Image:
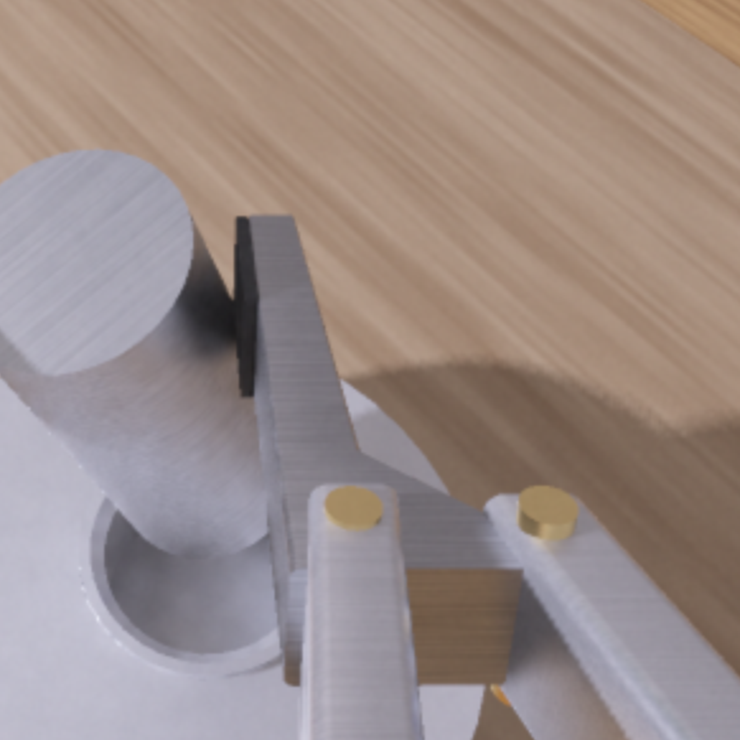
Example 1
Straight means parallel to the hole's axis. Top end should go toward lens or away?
away

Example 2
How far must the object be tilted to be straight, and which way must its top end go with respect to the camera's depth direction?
8 degrees, top end away from the camera

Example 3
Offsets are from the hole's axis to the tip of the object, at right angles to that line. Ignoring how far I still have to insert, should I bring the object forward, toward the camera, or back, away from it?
I should bring it forward.

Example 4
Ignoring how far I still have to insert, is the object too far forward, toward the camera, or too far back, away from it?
It's too far back.

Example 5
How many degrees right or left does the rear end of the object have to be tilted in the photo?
15° right.

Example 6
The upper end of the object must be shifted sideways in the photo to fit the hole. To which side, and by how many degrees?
Right, 15°
